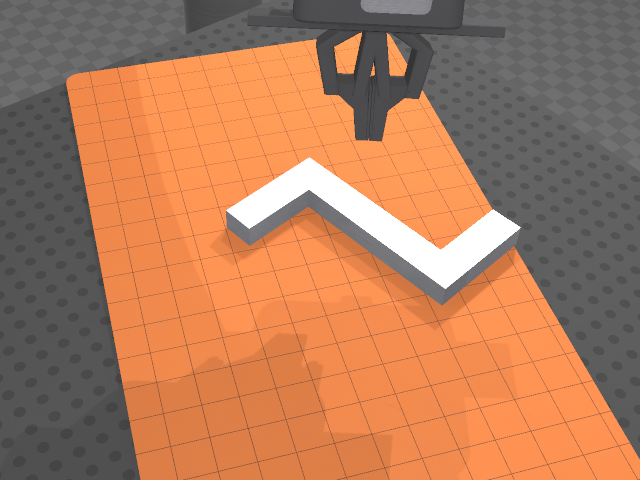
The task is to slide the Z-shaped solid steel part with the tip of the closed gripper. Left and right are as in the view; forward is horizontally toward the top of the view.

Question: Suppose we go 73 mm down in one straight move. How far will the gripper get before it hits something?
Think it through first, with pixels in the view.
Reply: Path of the gripper's tip: (367, 134) to (359, 226)
Height above the table: 79 mm to 5 mm
After 60 mm, a finger hits the Z-shaped solid steel part at (357, 203).
Answer: About 60 mm
